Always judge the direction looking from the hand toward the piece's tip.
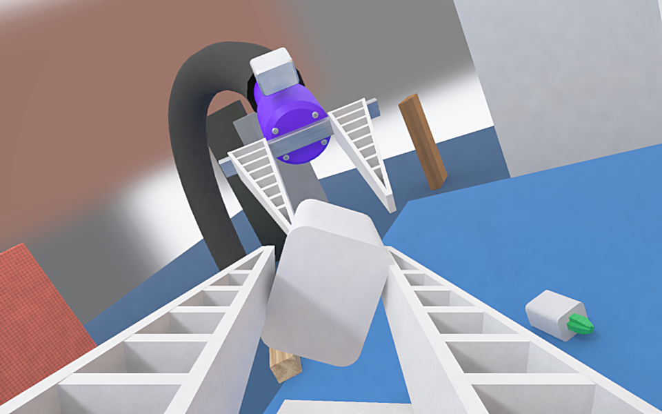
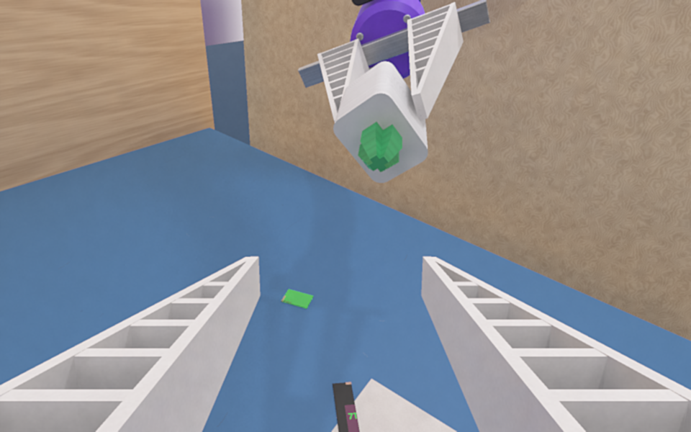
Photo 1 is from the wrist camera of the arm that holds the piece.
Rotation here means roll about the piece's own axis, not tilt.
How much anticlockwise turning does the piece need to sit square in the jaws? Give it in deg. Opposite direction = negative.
17
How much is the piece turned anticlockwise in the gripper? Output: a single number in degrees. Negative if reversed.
-17
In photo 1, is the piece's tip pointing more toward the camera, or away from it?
Away
